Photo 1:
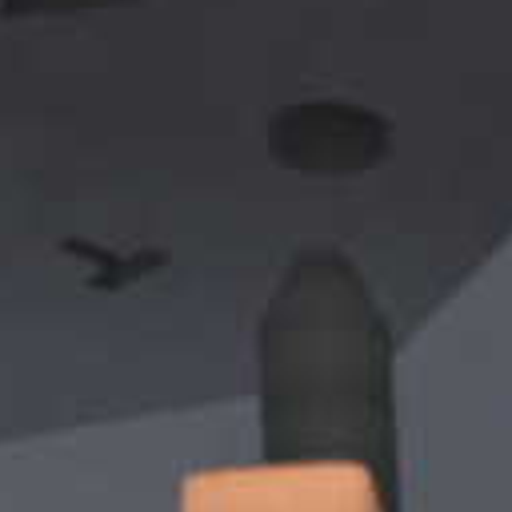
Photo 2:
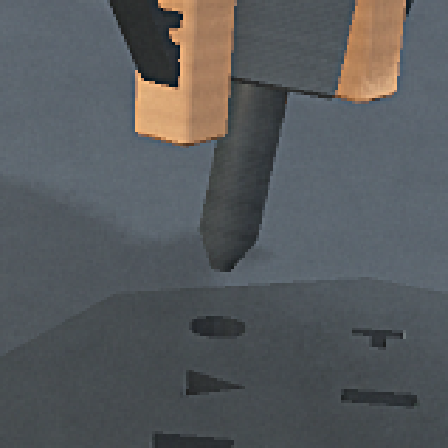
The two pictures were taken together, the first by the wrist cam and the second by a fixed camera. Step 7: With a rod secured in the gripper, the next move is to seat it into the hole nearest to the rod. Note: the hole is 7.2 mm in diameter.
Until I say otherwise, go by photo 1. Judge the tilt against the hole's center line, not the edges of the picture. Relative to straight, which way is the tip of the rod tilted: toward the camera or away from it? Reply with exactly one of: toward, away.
toward
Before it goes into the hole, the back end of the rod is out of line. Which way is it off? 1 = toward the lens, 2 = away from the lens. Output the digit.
2
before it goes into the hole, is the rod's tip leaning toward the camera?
yes
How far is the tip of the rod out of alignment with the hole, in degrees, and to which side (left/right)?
2 degrees, left
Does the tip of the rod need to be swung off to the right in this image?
Yes.
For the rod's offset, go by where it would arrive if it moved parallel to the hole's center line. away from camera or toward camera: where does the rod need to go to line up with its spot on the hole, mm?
away from camera, 0.7 mm
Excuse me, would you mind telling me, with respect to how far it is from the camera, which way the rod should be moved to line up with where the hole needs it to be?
Farther from the camera
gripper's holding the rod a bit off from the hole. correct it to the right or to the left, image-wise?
to the right
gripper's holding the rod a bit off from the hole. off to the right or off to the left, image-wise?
to the left
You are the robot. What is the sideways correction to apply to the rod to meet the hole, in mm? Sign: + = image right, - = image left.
+0.6 mm
